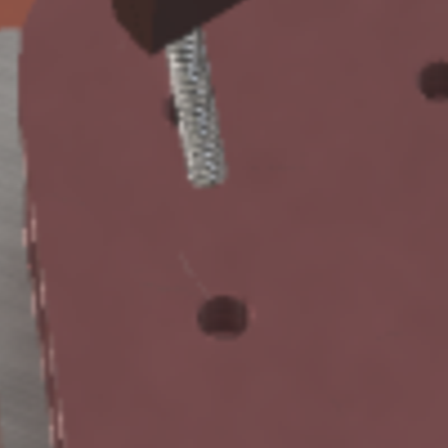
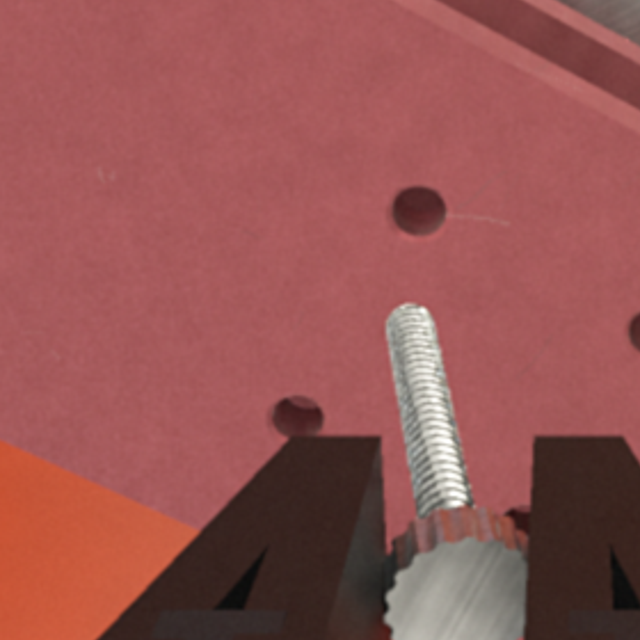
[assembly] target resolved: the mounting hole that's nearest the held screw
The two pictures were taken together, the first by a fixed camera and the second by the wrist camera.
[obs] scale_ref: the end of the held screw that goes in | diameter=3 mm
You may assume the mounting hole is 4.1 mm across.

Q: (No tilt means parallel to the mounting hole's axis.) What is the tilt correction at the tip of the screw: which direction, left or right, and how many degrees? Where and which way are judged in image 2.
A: Right, 11°
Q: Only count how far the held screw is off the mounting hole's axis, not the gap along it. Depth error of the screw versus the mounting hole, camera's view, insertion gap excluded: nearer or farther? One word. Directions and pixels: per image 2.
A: nearer
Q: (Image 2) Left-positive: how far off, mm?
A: -1.0 mm
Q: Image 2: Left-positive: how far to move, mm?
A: 1.0 mm
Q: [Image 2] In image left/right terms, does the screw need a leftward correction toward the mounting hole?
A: Yes
